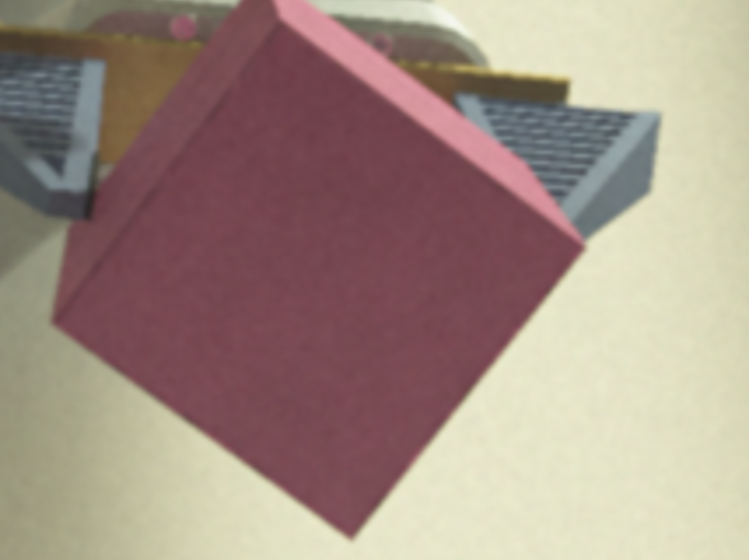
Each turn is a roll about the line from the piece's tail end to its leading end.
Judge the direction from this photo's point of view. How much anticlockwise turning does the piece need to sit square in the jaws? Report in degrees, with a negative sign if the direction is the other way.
31
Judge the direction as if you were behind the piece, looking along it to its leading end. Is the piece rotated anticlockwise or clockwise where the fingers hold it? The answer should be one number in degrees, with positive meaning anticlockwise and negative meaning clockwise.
31
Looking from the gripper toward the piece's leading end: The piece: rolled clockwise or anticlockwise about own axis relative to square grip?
anticlockwise
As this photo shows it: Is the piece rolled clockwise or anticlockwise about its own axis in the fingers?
clockwise
